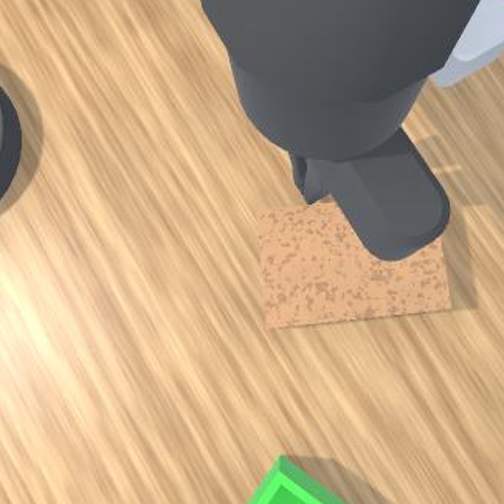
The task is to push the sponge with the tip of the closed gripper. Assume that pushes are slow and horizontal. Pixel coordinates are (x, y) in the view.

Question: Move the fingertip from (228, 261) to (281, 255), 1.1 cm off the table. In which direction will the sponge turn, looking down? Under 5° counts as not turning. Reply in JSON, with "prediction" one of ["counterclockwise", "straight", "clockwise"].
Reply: {"prediction": "straight"}
